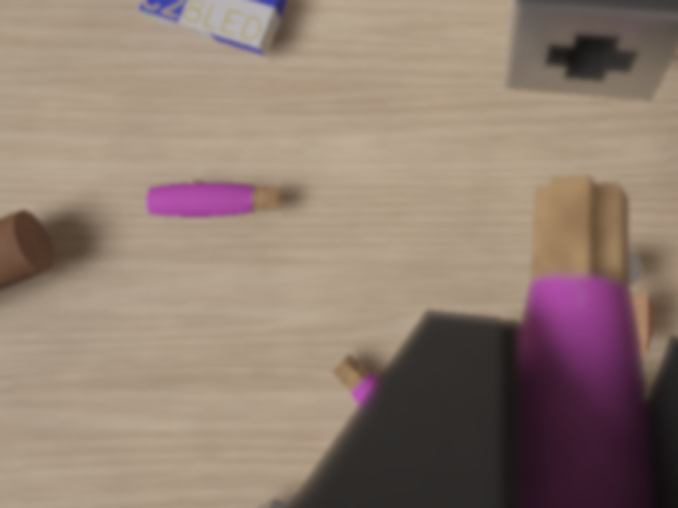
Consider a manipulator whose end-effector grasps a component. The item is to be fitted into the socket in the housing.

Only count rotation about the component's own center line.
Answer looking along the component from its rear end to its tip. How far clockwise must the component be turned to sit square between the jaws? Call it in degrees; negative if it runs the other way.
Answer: 25.1
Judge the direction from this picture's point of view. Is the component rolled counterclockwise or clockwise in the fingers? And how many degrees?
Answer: 25.1° counterclockwise
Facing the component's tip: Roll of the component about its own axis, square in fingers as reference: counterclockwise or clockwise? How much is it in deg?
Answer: 25.1° clockwise
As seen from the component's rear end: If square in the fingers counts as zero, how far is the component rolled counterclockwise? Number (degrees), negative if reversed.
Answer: 25.1
